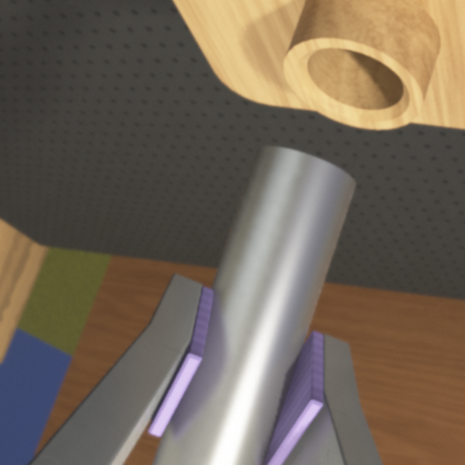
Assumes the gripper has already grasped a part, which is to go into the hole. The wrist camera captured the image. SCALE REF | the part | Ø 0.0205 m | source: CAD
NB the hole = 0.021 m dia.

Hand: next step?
Swing the part's back end 12° towards the camera, pivoting on its tip. Shift the part 3.6 mm right and 3.3 mm away from the camera. Then push it straight in.
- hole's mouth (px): (352, 87)
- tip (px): (306, 168)
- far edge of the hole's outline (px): (343, 112)
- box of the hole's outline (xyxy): [304, 53, 401, 117]
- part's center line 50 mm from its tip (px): (226, 409)
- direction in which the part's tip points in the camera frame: [0.31, -0.95, 0.03]
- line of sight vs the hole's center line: 58°
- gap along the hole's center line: 22.3 mm
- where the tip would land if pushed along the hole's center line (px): (338, 72)
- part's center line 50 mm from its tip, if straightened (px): (225, 406)
